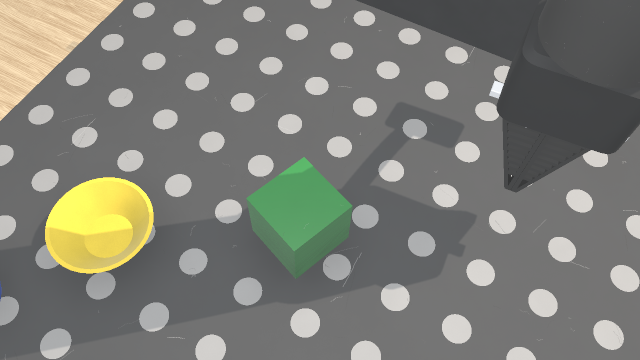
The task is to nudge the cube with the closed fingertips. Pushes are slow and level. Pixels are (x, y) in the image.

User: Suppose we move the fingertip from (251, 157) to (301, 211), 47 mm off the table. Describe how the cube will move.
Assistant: It slides along with almost no turn.
